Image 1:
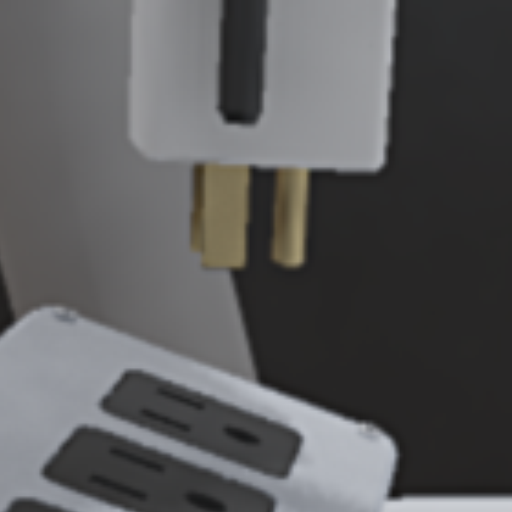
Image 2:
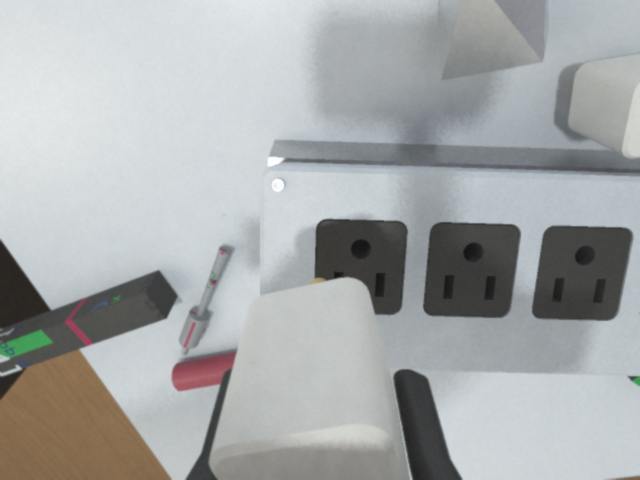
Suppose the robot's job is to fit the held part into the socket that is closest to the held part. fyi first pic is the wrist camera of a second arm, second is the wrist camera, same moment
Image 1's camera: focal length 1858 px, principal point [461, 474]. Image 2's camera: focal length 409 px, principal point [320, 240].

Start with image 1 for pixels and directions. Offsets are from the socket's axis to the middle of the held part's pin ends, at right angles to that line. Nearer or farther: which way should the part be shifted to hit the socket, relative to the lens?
Nearer
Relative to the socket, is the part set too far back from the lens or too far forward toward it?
Too far back from the lens, 10.9 mm.
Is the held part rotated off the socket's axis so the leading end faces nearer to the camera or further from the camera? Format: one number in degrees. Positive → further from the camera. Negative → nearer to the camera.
-2
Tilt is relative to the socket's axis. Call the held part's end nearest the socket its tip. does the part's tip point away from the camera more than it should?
no
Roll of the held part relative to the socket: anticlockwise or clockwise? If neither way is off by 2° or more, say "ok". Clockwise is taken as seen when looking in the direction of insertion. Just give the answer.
Anticlockwise
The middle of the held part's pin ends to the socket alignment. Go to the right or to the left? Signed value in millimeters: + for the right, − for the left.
2.0
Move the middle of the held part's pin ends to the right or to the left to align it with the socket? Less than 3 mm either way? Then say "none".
none
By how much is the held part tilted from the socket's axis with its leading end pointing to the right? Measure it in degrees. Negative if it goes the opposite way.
17
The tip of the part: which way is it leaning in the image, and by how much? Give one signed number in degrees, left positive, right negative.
-17°
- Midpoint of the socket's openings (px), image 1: [205, 421]
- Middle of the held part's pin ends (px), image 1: [249, 261]
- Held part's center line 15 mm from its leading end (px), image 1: [254, 162]
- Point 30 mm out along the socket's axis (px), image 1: [272, 238]
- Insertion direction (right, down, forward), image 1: [-0.37, 0.89, 0.28]
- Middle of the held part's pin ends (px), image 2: [325, 303]
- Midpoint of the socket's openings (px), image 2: [359, 268]
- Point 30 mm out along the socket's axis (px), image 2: [373, 304]
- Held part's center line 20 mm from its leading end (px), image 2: [325, 365]
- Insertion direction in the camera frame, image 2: [-0.01, -0.21, 0.98]
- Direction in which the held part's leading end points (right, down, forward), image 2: [0.01, -0.49, 0.87]
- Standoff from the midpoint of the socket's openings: 23.1 mm
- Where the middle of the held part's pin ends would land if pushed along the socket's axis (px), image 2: [323, 275]
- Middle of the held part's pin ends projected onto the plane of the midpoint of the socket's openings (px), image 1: [200, 397]
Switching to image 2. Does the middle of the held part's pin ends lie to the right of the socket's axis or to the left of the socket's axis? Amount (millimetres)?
11.1 mm left
